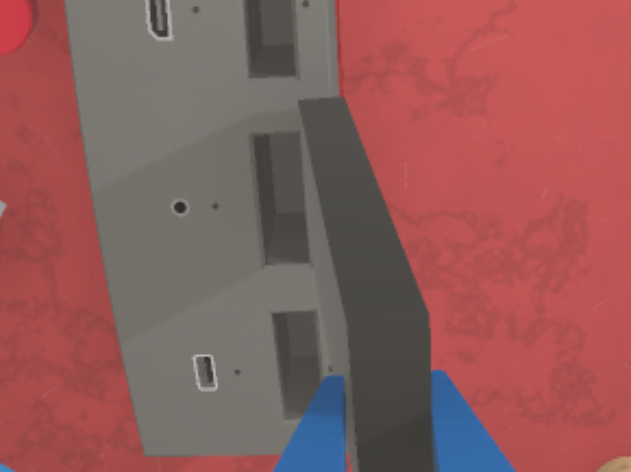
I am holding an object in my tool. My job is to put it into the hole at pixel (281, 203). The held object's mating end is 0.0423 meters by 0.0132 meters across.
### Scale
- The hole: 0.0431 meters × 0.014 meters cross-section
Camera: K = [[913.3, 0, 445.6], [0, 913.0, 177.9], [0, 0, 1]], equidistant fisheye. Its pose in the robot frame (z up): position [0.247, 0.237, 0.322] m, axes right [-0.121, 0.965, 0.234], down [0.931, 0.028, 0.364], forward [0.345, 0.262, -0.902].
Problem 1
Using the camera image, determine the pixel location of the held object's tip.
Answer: (325, 167)
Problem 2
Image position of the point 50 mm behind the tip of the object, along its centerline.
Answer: (343, 239)
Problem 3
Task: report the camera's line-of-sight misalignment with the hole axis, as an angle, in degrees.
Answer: 24 degrees
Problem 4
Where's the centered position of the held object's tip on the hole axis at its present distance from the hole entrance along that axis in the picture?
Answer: (280, 211)
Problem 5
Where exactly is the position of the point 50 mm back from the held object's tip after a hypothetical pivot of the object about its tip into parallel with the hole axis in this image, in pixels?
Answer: (318, 243)
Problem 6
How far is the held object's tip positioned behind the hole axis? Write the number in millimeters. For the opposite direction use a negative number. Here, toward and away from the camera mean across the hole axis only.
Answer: -16.0
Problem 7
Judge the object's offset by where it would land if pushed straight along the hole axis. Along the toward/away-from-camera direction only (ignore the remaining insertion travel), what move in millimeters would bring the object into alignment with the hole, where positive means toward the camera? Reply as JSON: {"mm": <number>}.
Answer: {"mm": -16.0}
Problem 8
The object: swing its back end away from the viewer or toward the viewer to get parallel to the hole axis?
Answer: away
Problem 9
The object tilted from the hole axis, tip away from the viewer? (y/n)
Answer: yes
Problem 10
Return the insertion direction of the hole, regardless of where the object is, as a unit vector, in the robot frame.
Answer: [-0.02, 0.15, -0.99]
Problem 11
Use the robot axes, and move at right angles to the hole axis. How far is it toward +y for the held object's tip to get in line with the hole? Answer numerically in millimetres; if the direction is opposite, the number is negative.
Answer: -12.3
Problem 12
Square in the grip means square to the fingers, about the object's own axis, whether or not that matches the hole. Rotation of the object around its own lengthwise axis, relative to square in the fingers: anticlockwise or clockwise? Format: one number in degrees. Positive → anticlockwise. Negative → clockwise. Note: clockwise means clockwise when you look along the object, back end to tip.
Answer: 0
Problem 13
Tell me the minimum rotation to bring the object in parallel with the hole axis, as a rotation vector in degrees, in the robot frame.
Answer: [7, 2, 0]
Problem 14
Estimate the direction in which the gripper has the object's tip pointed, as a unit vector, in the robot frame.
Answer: [0.01, 0.03, -1.00]
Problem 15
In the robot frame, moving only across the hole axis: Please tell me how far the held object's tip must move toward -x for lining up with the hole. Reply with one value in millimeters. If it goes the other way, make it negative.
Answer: -15.1
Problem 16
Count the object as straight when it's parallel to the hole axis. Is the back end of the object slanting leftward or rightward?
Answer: It slants rightward.
